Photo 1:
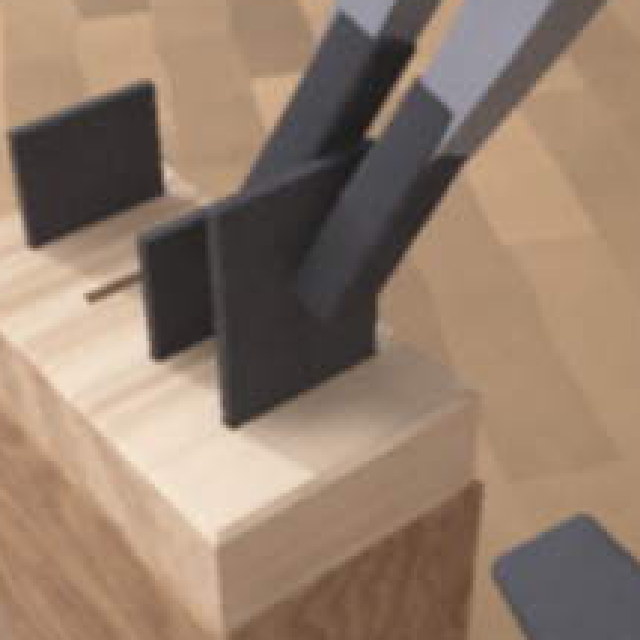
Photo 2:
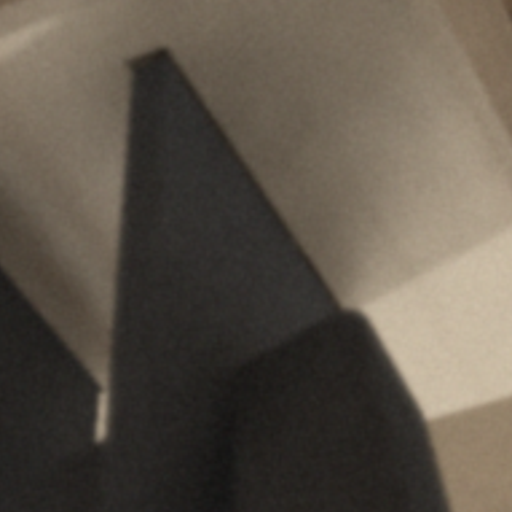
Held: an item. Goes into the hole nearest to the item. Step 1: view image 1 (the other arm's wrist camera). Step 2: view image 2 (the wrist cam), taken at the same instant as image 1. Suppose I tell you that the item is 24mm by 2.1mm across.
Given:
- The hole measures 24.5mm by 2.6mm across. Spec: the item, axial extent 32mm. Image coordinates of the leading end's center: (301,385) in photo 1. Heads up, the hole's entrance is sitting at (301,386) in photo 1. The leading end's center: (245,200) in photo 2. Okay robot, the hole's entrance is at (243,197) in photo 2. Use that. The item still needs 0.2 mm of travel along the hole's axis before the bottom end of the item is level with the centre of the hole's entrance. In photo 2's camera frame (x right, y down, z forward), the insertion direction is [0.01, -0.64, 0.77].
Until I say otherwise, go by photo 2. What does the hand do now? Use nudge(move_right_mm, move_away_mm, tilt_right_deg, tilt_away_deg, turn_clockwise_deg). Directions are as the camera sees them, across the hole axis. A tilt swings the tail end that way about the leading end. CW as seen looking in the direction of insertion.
nudge(-0.1, -0.1, 0, 0, 0)
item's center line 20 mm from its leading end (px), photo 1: (298,259)
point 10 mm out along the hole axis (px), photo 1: (300,325)
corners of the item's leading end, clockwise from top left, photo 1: (221,420), (366,345), (376,352), (231,429)
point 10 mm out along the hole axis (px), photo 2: (242,332)
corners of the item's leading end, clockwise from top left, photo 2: (131,66), (165,54), (345,318), (314,328)
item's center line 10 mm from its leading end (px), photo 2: (244,336)
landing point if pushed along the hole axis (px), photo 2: (245,198)
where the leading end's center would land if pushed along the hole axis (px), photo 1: (301,386)
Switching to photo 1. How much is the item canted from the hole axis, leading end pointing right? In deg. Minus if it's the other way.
0
